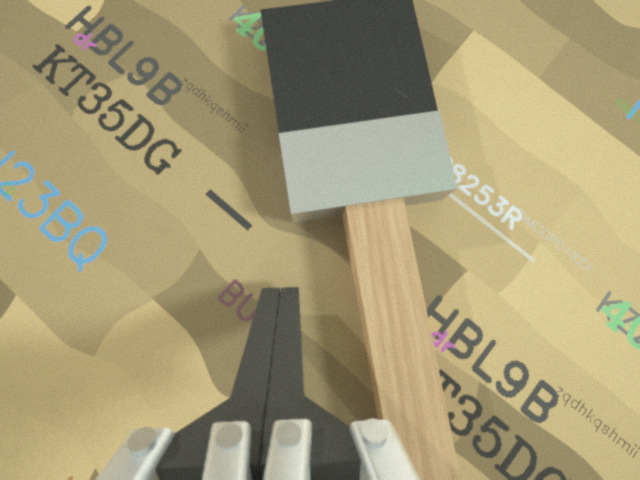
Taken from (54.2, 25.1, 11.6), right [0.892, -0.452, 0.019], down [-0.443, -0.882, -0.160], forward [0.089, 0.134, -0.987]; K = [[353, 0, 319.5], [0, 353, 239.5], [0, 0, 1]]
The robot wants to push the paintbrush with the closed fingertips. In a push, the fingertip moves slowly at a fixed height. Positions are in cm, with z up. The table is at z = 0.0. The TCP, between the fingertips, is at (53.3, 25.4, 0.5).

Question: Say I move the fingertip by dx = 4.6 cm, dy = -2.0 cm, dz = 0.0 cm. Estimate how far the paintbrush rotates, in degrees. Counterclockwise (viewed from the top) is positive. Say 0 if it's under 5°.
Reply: 23
